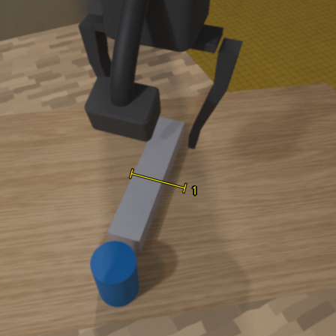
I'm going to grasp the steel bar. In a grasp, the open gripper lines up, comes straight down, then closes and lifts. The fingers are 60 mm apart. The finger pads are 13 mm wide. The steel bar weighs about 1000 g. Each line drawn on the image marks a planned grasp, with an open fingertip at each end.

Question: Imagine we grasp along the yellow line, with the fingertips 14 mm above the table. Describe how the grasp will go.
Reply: It's held firmly, and lifts cleanly.
